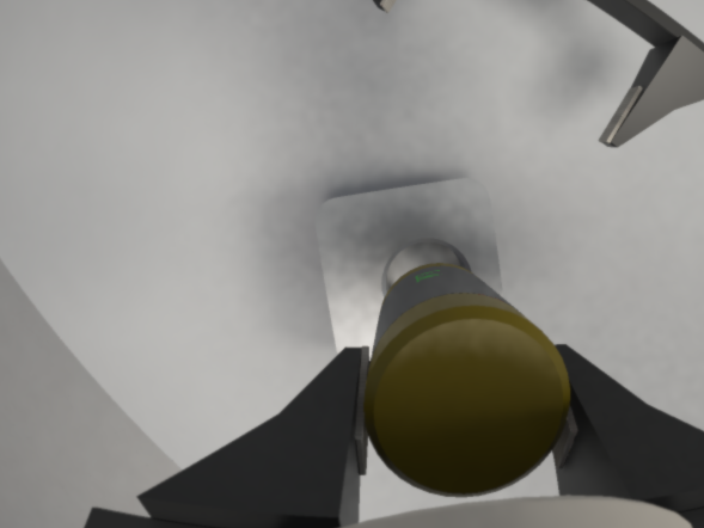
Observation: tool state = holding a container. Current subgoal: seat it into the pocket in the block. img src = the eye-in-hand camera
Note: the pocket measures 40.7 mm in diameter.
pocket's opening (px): (427, 284)
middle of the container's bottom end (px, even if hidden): (438, 320)
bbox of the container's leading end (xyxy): [385, 268, 490, 370]
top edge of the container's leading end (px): (438, 268)
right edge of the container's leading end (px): (490, 320)
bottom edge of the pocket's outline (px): (427, 324)
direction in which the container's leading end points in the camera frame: [0.00, -0.10, 1.00]
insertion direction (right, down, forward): [0.00, -0.10, 1.00]
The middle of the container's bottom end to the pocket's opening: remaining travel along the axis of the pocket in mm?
Unclear from nearly end-on: about 76 to 101 mm. A side view would help.
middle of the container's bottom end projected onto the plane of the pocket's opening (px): (425, 285)
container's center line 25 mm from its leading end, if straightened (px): (445, 339)
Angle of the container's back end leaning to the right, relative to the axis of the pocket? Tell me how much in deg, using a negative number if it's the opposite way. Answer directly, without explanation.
0
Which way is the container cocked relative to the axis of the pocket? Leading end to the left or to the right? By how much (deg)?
0 deg
